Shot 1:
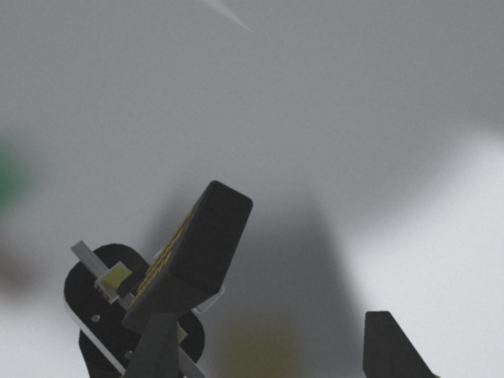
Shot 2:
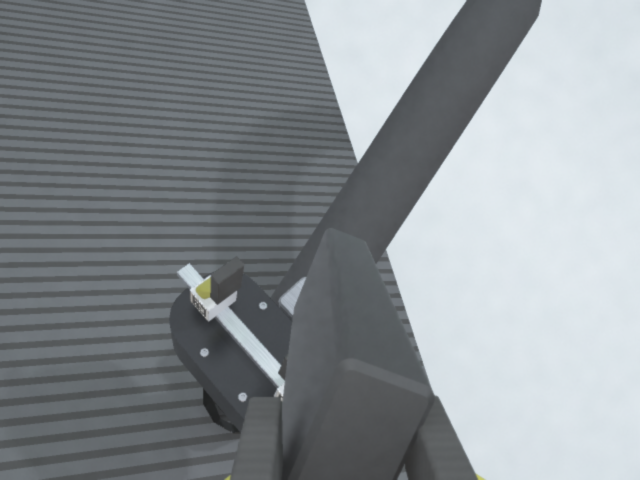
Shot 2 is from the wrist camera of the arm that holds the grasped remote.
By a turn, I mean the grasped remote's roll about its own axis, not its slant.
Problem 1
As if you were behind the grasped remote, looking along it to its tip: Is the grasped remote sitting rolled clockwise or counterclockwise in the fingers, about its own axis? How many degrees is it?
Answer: clockwise, 21.9°
